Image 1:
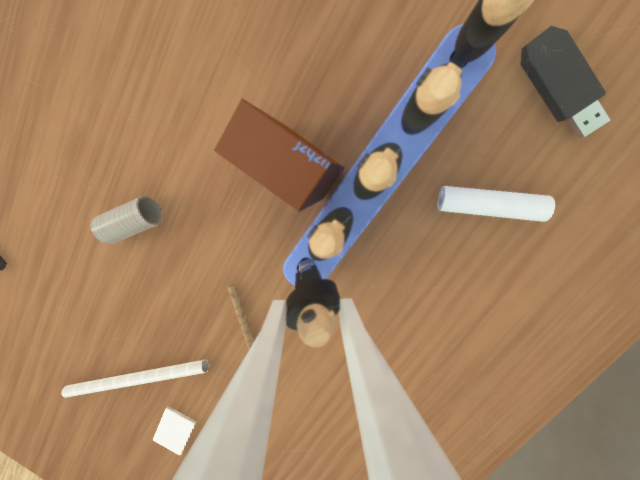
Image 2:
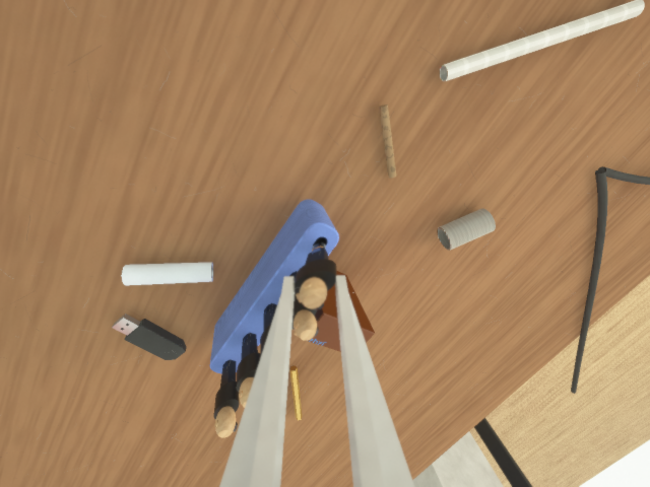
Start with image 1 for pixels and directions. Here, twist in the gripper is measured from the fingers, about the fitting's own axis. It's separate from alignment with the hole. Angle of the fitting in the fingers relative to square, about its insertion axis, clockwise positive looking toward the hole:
-25°

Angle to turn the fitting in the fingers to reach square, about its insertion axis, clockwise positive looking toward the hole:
+25°

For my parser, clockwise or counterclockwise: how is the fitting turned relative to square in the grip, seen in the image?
counterclockwise

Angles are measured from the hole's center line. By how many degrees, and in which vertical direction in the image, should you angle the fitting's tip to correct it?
7° down

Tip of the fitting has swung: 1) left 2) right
1

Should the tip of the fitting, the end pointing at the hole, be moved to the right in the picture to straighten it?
Yes

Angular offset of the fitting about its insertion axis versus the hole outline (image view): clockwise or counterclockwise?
clockwise

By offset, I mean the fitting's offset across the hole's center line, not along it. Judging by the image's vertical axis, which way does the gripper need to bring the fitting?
Down

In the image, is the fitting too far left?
No
